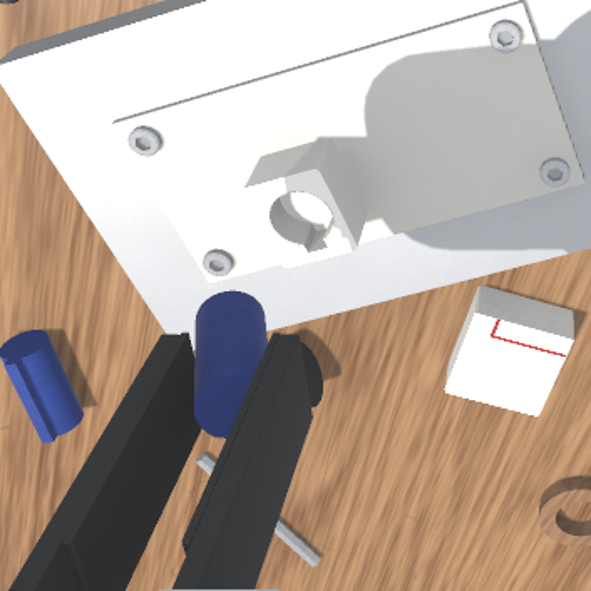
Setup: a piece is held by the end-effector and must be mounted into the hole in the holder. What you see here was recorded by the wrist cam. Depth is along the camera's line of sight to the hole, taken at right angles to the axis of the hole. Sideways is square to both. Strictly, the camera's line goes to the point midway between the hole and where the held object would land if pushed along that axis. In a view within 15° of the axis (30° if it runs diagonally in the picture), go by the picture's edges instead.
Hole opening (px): [300, 220]
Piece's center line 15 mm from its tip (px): [232, 365]
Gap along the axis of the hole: 38.2 mm
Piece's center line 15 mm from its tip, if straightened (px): [204, 378]
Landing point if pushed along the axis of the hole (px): [282, 204]
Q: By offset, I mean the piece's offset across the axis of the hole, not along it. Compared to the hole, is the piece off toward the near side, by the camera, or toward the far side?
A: Toward the near side, 2.0 mm.
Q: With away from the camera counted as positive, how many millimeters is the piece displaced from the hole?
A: -2.0 mm
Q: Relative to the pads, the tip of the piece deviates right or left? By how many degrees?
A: Left, 19°
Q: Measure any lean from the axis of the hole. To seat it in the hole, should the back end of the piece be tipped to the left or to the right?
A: left
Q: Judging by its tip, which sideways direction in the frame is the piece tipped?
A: Left
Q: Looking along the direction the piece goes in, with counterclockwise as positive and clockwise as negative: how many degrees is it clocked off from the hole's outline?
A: -17°
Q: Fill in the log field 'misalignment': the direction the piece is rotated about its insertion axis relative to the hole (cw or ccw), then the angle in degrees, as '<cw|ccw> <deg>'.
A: cw 17
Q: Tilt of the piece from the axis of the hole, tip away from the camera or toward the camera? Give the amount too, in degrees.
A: Away, 15°
